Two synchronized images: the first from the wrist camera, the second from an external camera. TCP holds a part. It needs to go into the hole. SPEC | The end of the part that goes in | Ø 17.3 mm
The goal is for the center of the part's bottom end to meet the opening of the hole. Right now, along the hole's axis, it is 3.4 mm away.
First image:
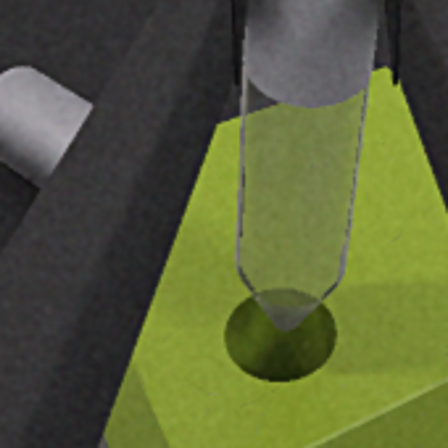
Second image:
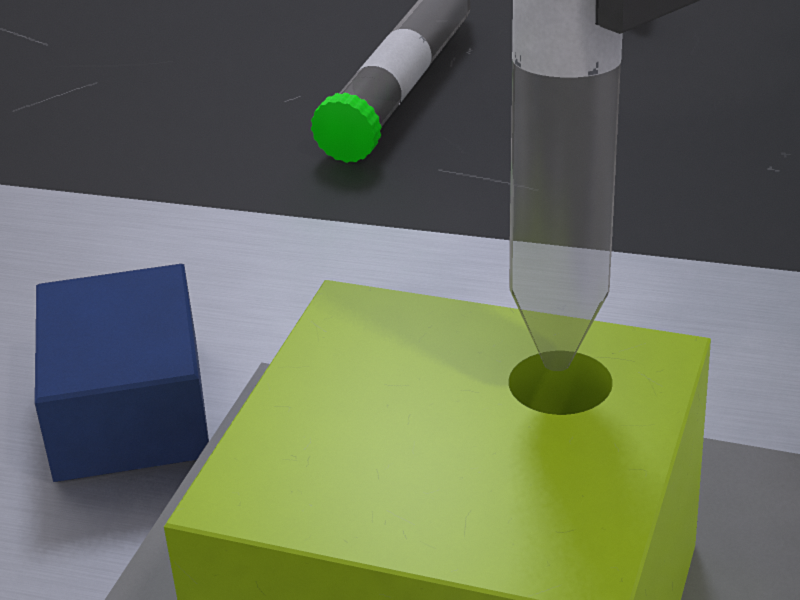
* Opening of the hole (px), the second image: (560, 381)
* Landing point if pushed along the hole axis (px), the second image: (556, 379)
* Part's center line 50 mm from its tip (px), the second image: (565, 99)
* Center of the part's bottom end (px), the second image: (556, 364)

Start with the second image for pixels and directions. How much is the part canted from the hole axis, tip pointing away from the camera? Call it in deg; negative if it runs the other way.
-7.2

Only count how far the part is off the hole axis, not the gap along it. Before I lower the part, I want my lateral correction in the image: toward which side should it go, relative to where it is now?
The right.
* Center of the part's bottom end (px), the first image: (285, 318)
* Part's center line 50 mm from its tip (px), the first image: (304, 97)
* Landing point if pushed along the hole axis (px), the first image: (285, 333)
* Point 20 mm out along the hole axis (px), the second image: (561, 289)
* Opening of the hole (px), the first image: (280, 333)

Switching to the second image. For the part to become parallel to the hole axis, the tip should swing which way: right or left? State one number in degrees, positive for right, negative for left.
1.3

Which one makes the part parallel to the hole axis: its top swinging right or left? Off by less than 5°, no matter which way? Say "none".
none
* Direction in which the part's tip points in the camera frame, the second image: [0.02, 0.88, 0.47]
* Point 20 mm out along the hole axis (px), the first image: (278, 243)

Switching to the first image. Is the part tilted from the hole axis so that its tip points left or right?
Left

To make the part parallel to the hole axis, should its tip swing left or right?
Right

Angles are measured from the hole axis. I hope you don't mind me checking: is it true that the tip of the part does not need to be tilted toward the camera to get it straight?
No
